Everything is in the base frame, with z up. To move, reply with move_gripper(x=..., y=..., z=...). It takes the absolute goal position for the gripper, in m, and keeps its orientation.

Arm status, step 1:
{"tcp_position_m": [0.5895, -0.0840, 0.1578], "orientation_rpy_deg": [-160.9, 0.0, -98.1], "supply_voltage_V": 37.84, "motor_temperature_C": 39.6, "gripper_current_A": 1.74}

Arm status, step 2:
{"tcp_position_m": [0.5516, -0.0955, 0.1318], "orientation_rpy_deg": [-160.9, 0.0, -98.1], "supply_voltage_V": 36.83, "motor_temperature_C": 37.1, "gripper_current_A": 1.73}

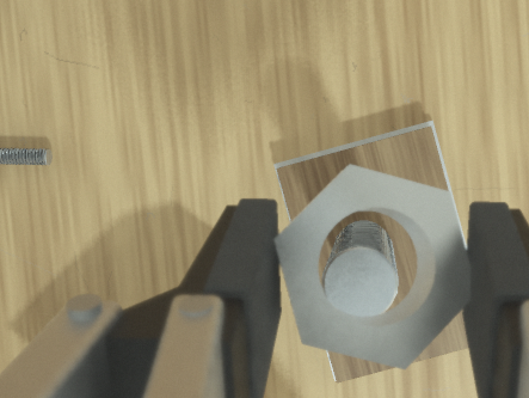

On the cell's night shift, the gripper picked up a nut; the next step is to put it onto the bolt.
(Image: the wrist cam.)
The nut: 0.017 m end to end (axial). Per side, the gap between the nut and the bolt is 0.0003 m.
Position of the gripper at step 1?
[0.5895, -0.0840, 0.1578]
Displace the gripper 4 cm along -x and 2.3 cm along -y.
move_gripper(x=0.5116, y=-0.1185, z=0.1318)
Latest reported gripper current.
1.73 A
